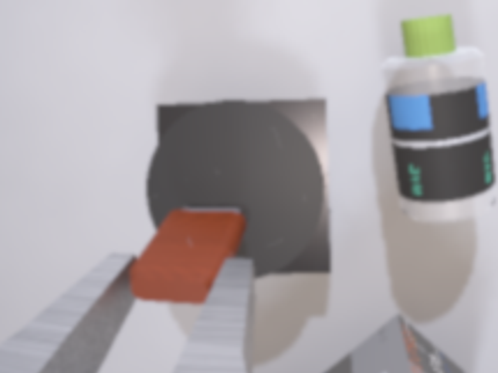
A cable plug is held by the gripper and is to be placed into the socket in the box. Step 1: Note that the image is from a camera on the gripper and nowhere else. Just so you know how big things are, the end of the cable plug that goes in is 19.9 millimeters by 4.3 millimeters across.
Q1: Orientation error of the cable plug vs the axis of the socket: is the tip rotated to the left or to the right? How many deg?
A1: 2° right
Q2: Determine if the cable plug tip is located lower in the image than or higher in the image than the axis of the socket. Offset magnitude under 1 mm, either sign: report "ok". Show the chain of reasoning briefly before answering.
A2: Tip at [211, 214], socket at [215, 214]
Gap along the axis ≈ 1.0 mm
Pushed straight in, it lands at [211, 213]
Its miss has a component of 0.5 px toward the top of the picture
Scale that way ≈ 3.06 px/mm
Offset = 0.5 / 3.06 = 0.2 mm
Answer: ok
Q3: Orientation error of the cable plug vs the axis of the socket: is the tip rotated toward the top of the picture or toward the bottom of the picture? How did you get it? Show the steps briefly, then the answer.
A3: Tip at [211, 214]
30 mm back along its center line: [186, 258]
If it were straight, that would be at [187, 224]
The difference has a component of 34.9 px toward the bottom of the picture
At about 3.62 px/mm, that's 34.9 / 3.62 = 9.6 mm
Its back end leans asin(9.6 / 30) = 19° that way, so its tip points toward the top of the picture
Answer: up
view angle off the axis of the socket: 13°
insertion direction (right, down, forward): [-0.03, 0.05, 1.00]
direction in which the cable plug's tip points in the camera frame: [0.00, -0.28, 0.96]
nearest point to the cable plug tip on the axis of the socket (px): [215, 214]
